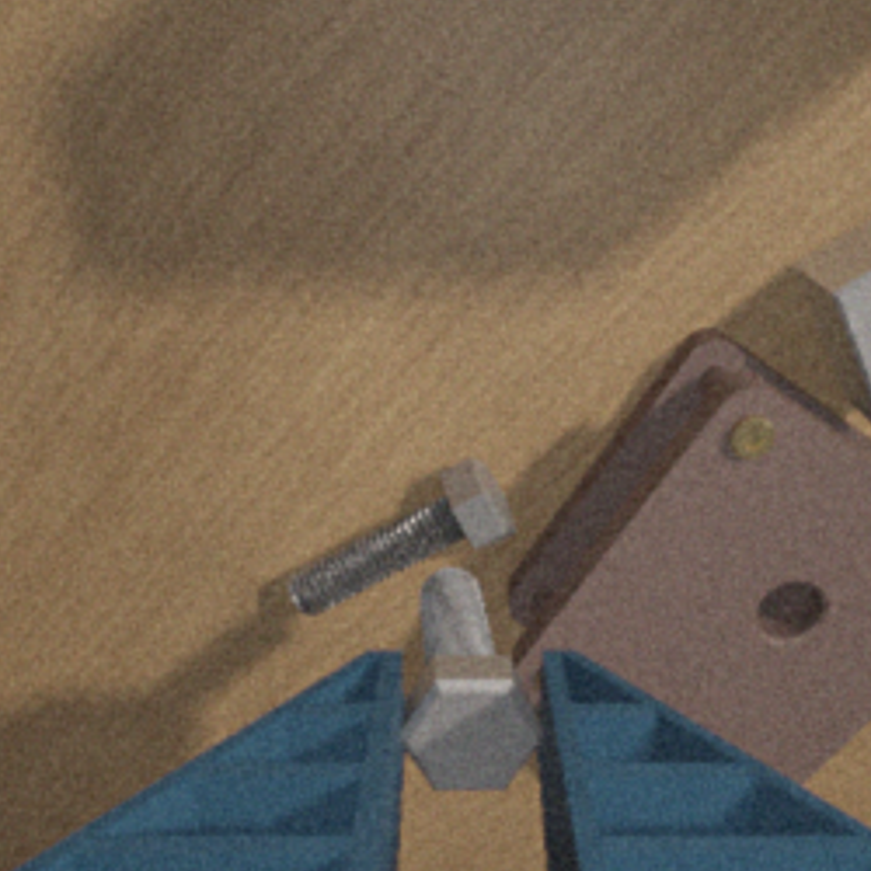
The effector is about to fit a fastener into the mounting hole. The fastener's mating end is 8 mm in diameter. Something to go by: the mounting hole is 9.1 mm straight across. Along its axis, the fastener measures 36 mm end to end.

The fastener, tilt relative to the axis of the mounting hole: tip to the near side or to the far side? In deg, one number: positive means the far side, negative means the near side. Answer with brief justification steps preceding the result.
Tip at (449, 595)
30 mm back along its center line: (467, 709)
If it were straight, that would be at (447, 736)
The difference has a component of 18.7 px to the near side
At about 8.15 px/mm, that's 18.7 / 8.15 = 2.3 mm
Its back end leans asin(2.3 / 30) = 4° that way, so its tip points to the far side
Answer: 4
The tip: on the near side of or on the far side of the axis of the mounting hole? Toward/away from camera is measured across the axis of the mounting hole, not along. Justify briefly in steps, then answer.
Tip at (449, 595), mounting hole at (790, 613)
Gap along the axis ≈ 8.9 mm
Pushed straight in, it lands at (450, 563)
Its miss has a component of 145.1 px to the near side
Scale that way ≈ 6.34 px/mm
Offset = 145.1 / 6.34 = 22.9 mm
Answer: near side
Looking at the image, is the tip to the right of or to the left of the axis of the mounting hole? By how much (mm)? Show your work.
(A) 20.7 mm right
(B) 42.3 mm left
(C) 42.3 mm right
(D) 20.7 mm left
Tip at (449, 595), mounting hole at (790, 613)
Gap along the axis ≈ 8.9 mm
Pushed straight in, it lands at (450, 563)
Its miss has a component of 313.5 px left
Scale that way ≈ 7.42 px/mm
Offset = 313.5 / 7.42 = 42.3 mm
Answer: B
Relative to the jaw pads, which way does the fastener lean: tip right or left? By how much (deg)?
left, 4°
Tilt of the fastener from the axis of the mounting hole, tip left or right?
left
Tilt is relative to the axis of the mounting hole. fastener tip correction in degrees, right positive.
6
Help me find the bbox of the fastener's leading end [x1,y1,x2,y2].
[420, 567, 479, 622]
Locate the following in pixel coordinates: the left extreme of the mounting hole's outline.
(758, 623)
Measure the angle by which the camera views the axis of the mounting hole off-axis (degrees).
35°
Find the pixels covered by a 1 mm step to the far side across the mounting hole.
6.0
